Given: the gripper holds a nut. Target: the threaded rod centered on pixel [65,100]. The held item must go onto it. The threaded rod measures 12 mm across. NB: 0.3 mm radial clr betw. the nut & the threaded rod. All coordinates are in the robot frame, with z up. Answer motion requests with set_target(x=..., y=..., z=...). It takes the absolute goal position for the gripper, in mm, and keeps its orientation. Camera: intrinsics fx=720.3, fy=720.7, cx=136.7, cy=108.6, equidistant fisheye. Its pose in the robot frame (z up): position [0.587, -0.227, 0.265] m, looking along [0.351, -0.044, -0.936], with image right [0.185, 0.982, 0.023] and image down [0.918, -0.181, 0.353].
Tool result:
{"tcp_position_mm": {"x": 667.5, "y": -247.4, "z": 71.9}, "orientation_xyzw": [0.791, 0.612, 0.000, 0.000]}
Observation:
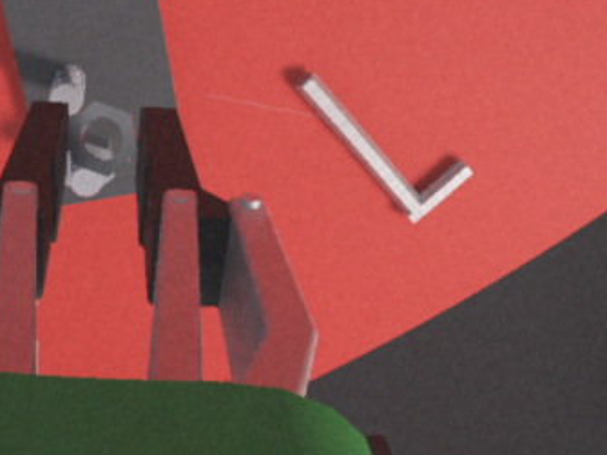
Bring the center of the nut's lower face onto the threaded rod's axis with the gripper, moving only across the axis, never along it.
set_target(x=665.8, y=-261.6, z=71.9)
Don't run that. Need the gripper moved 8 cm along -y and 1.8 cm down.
set_target(x=667.5, y=-327.4, z=53.9)
